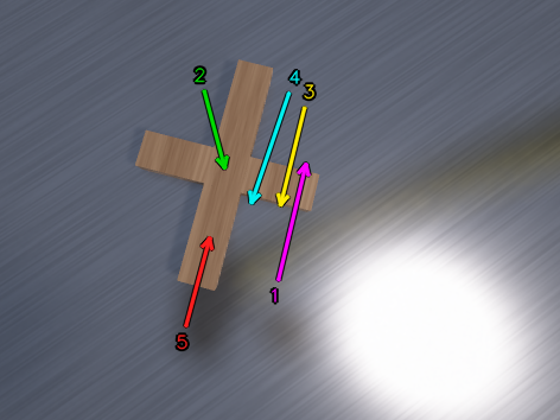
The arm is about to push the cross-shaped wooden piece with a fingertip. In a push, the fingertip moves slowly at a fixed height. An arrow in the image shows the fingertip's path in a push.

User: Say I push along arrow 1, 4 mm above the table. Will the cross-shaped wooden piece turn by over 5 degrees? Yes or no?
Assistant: Yes
